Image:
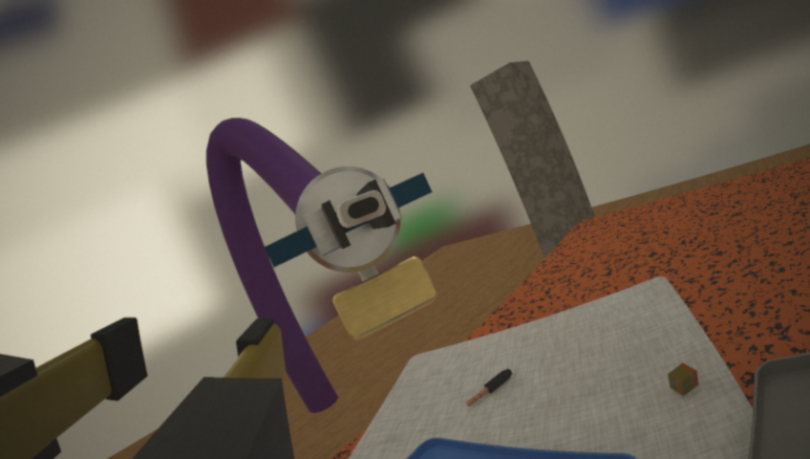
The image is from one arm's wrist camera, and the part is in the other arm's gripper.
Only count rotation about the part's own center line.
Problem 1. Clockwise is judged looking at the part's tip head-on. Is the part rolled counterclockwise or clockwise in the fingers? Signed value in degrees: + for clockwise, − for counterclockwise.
4
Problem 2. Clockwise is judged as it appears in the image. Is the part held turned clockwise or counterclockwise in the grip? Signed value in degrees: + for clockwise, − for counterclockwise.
4
